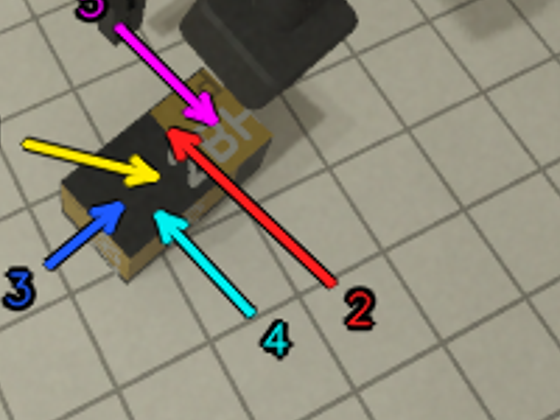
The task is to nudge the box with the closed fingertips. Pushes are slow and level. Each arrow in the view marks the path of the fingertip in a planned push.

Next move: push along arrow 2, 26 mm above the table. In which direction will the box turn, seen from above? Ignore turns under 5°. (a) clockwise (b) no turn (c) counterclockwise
c
